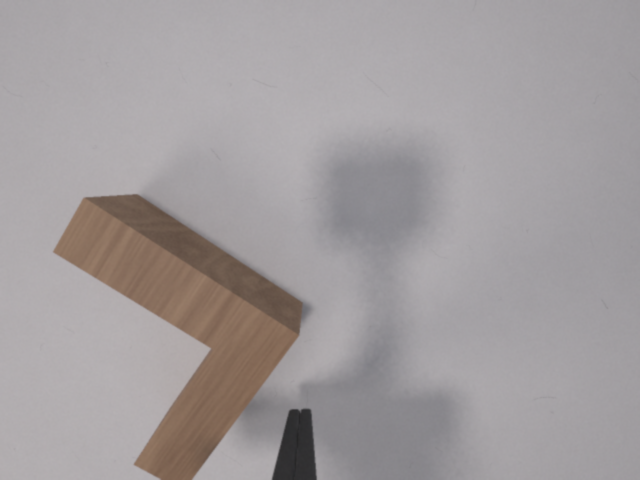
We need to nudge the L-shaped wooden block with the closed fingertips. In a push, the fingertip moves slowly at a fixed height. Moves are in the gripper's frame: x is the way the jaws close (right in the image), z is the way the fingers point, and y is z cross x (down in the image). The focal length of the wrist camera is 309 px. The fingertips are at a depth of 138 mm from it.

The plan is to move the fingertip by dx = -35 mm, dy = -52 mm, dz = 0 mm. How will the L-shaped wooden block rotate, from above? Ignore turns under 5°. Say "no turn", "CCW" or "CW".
CCW

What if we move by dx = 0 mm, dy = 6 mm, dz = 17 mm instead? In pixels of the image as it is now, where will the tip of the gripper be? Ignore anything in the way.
[302, 406]

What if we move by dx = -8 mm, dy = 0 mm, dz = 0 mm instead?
[283, 422]
